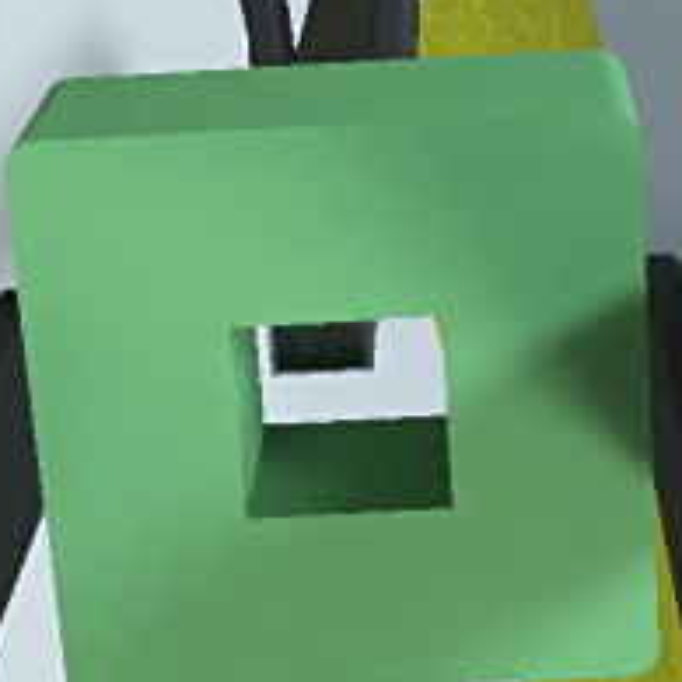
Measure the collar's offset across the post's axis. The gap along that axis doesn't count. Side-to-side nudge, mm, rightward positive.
-3 mm

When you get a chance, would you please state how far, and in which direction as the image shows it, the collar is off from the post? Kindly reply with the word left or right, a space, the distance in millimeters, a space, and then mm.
right 3 mm

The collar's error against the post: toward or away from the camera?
Toward

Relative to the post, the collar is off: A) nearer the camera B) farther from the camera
A
